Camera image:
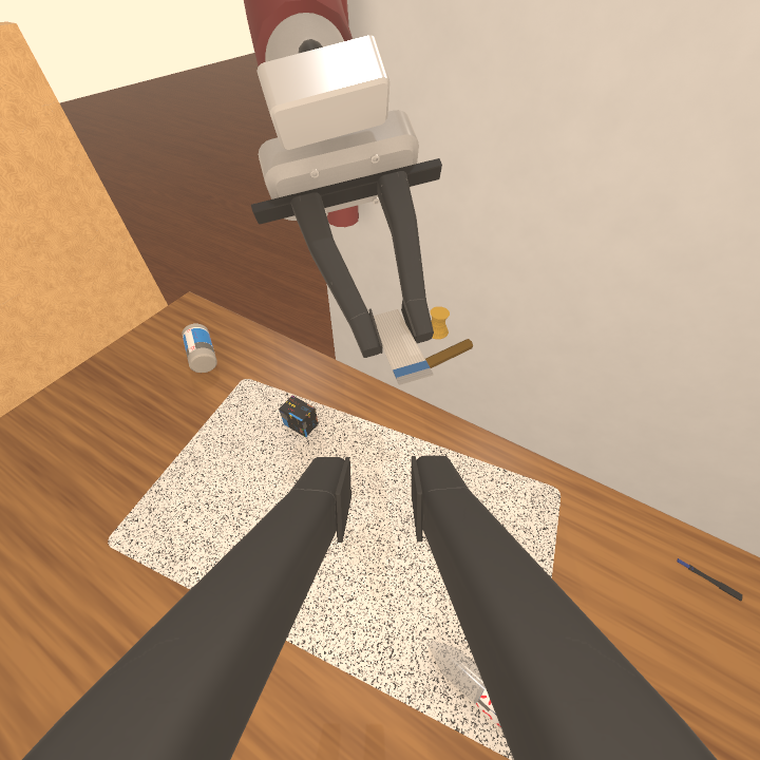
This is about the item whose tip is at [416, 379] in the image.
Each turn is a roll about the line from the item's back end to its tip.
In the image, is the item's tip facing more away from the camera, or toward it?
Toward
